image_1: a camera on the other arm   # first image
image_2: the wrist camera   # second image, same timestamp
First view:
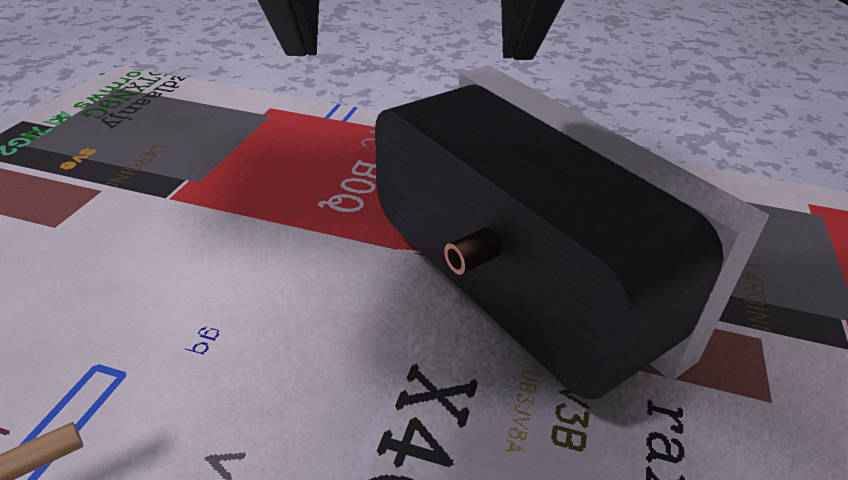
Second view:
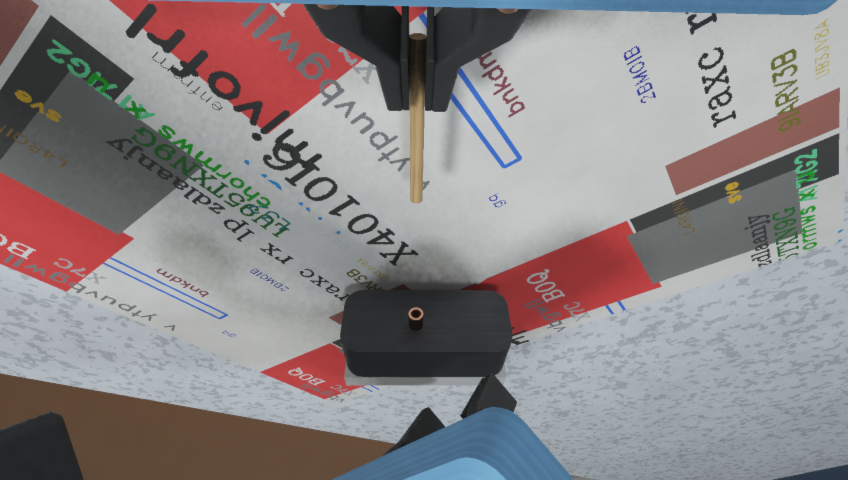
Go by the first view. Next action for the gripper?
It's lined up and straight, so slide it straight in.
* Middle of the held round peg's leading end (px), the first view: [78, 434]
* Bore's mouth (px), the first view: [454, 259]
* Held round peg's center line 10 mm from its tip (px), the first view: [16, 462]
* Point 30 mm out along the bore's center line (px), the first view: [350, 307]
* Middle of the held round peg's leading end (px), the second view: [416, 199]
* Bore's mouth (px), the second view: [415, 313]
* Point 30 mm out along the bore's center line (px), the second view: [416, 282]
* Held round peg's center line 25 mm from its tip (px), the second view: [416, 149]
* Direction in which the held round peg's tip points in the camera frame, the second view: [-0.02, 0.68, 0.74]
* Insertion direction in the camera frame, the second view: [-0.02, 0.67, 0.74]
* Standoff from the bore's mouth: 87 mm
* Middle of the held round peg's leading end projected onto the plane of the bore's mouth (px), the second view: [415, 313]
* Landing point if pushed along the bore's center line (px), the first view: [455, 259]
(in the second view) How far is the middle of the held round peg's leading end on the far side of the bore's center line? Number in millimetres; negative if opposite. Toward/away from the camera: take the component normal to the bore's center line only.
0
